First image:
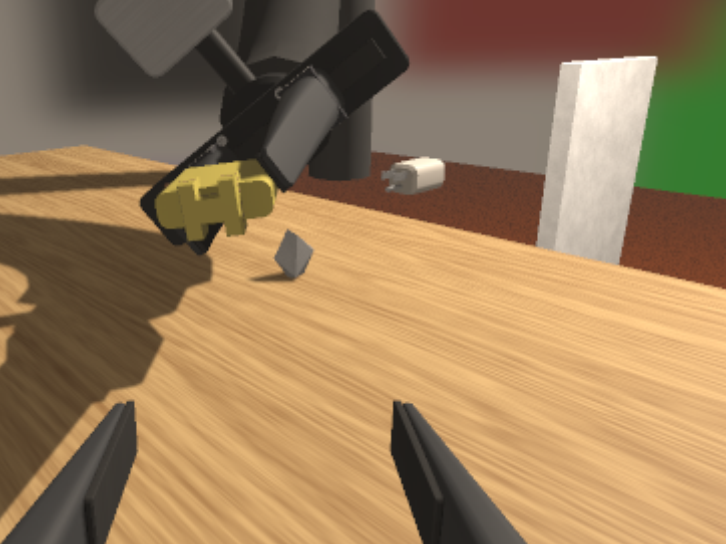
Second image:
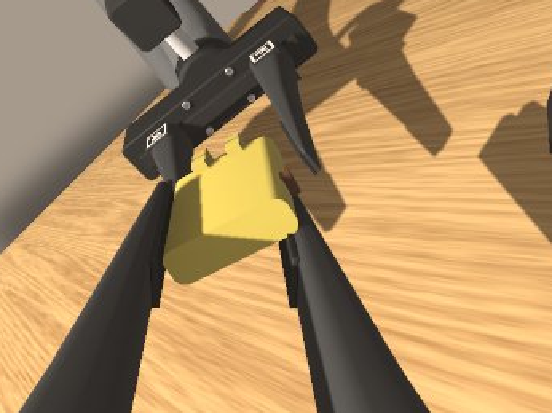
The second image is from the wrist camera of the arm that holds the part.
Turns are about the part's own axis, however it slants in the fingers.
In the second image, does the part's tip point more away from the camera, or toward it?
Away
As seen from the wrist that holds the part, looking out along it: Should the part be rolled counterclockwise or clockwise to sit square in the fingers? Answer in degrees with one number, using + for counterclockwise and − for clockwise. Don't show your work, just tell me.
-30
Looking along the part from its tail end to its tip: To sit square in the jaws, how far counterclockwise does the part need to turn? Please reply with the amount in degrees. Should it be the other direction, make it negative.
-30
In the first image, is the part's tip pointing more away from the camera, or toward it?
Toward
